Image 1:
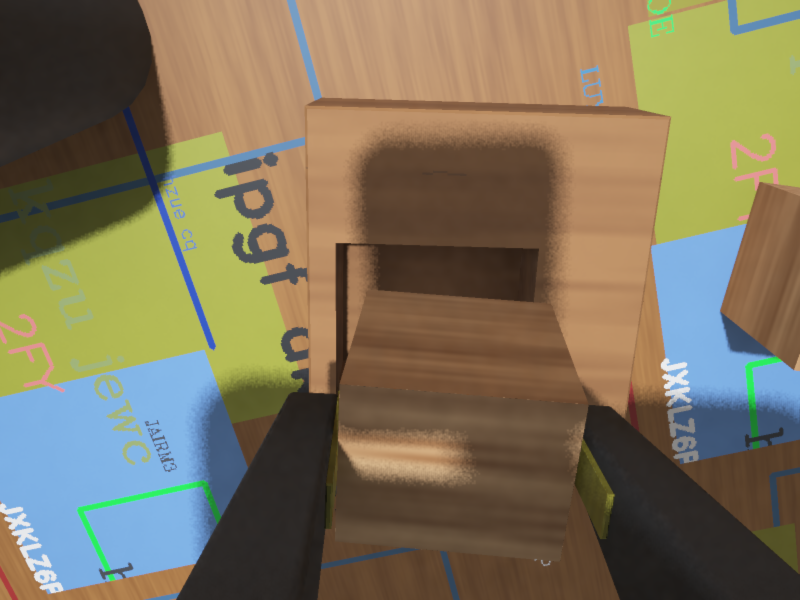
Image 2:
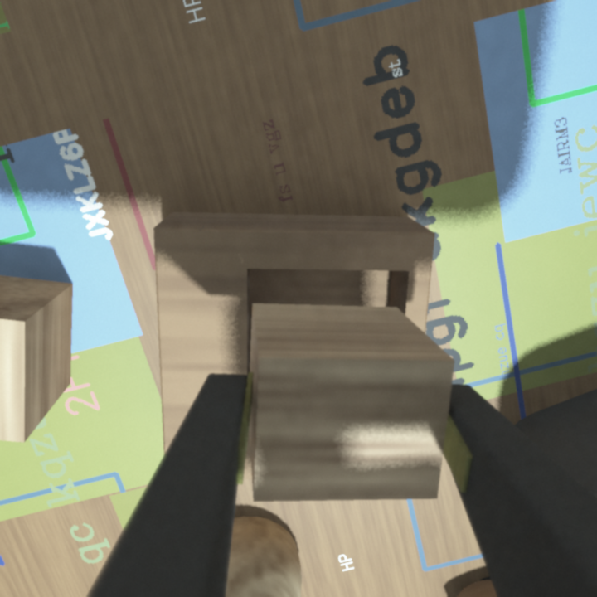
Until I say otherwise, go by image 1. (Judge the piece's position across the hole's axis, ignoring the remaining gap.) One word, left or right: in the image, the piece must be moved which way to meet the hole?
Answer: left

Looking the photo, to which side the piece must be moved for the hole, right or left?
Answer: Left

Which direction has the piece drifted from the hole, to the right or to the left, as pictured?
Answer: It has drifted to the right.

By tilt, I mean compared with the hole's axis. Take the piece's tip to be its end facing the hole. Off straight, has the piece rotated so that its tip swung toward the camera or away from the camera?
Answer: Toward the camera

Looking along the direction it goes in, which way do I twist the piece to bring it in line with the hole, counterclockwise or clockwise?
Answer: Twist it 2° counterclockwise.

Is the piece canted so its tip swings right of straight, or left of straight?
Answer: Right
